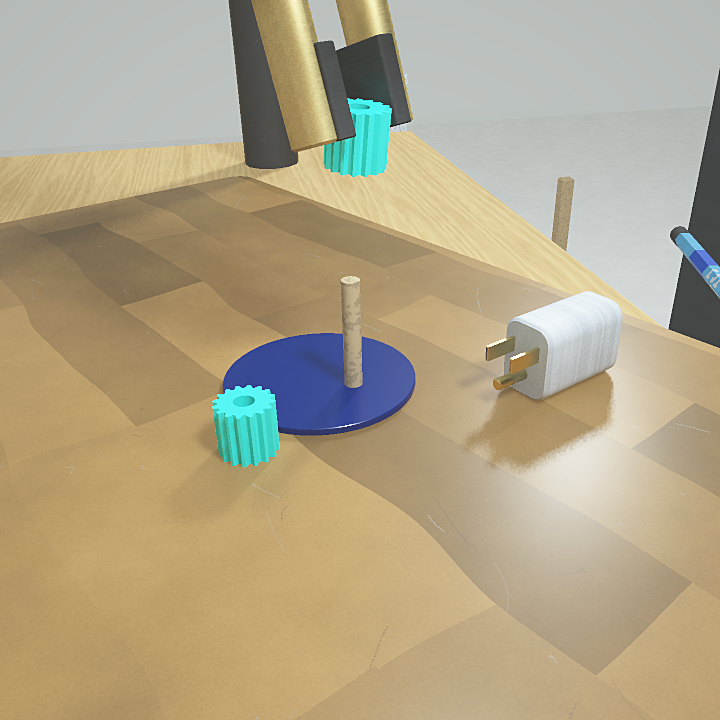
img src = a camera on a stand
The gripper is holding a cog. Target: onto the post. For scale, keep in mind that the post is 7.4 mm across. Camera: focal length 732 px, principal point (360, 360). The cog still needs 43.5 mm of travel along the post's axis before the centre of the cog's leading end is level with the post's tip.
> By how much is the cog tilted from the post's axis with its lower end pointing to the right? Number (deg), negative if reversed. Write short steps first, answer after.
Lower end at (354, 166)
20 mm back along its center line: (358, 108)
If it were straight, that would be at (353, 107)
The difference has a component of 5.3 px to the right
At about 2.95 px/mm, that's 5.3 / 2.95 = 1.8 mm
Its top leans asin(1.8 / 20) = 5° that way, so its lower end points to the left
=> -5
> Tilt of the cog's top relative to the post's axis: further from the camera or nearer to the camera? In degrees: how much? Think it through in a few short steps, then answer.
Lower end at (354, 166)
20 mm back along its center line: (358, 108)
If it were straight, that would be at (353, 107)
The difference has a component of 0.8 px nearer to the camera
At about 0.52 px/mm, that's 0.8 / 0.52 = 1.5 mm
Its top leans asin(1.5 / 20) = 4° that way, so its lower end points further from the camera
=> Nearer, 4°
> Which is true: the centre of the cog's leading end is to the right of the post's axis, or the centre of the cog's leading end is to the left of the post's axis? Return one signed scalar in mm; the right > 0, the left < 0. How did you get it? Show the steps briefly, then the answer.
Lower end at (354, 166), post at (350, 279)
Gap along the axis ≈ 43.5 mm
Pushed straight on, it lands at (357, 281)
Its miss has a component of 7.6 px to the right
Scale that way ≈ 2.62 px/mm
Offset = 7.6 / 2.62 = 2.9 mm
=> 2.9
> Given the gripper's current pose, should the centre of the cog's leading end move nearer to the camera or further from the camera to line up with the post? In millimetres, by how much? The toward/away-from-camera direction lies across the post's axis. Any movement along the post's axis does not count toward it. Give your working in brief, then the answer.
Lower end at (354, 166), post at (350, 279)
Gap along the axis ≈ 43.5 mm
Pushed straight on, it lands at (357, 281)
Its miss has a component of 1.8 px nearer to the camera
Scale that way ≈ 1.0 px/mm
Offset = 1.8 / 1.0 = 1.8 mm
=> Further, 1.8 mm
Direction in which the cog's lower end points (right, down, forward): [-0.07, 0.84, 0.54]
